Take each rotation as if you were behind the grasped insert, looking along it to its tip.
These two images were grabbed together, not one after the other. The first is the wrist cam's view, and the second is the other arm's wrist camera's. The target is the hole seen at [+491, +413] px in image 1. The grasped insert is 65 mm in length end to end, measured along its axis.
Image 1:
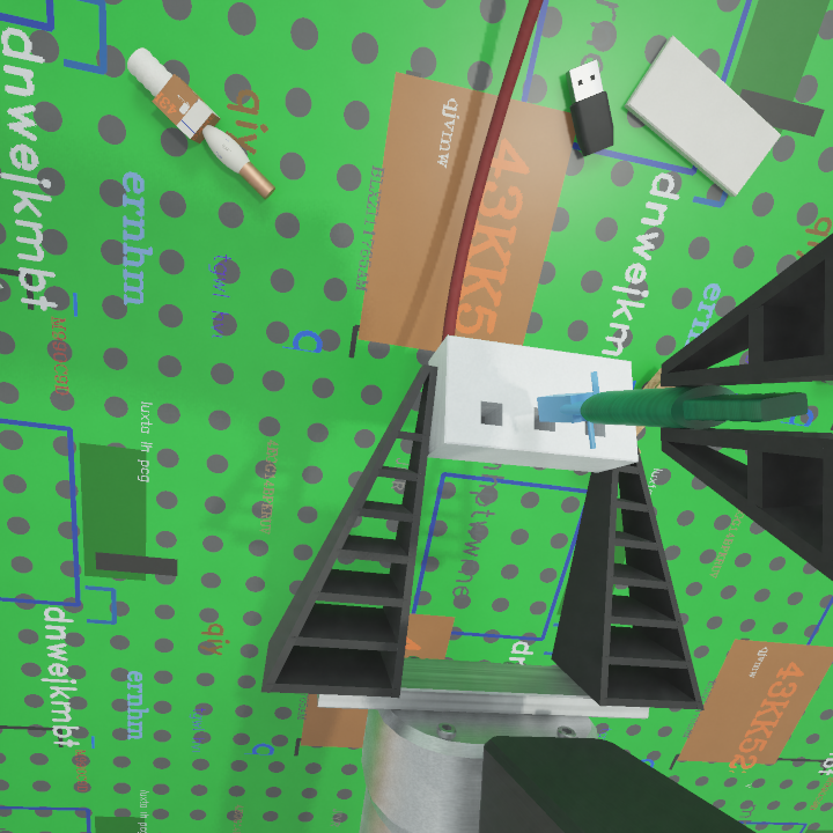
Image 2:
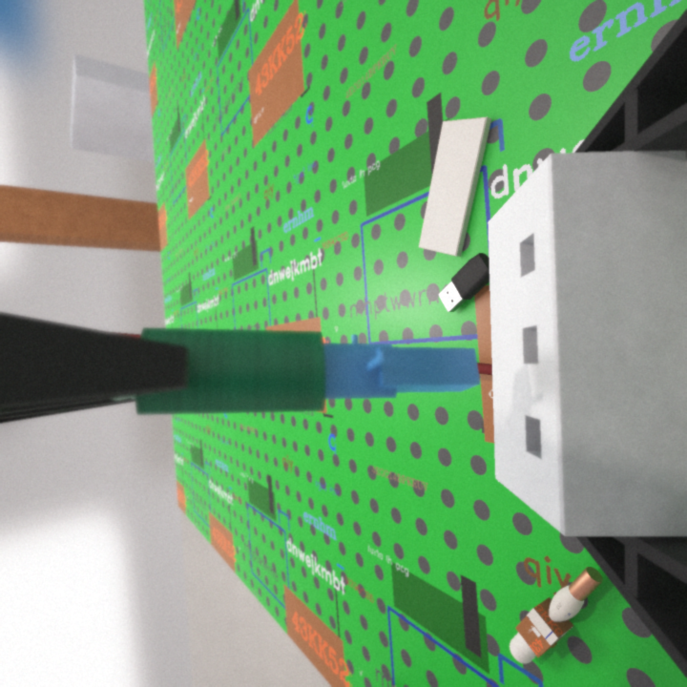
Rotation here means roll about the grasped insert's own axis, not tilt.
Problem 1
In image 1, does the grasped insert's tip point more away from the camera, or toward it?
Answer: away
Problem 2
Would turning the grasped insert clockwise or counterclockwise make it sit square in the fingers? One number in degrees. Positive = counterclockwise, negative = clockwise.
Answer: -7.9
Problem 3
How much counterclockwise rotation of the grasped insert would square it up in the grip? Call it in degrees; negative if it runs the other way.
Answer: -7.9
